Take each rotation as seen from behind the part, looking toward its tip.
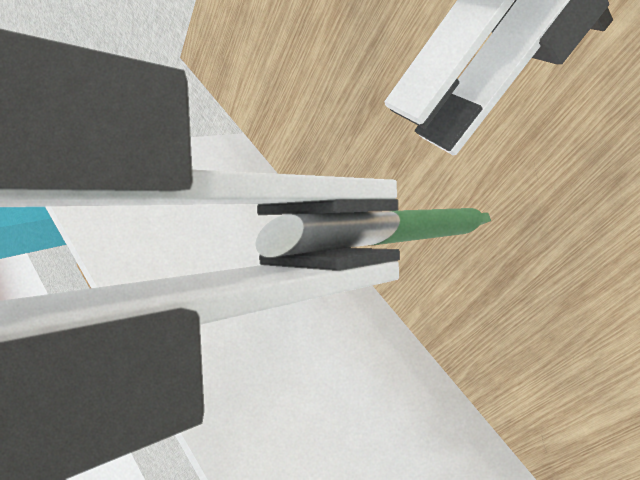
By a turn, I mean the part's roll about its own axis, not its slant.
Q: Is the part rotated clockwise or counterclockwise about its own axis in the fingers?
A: Counterclockwise
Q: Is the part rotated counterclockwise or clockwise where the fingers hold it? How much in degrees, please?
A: 20° counterclockwise
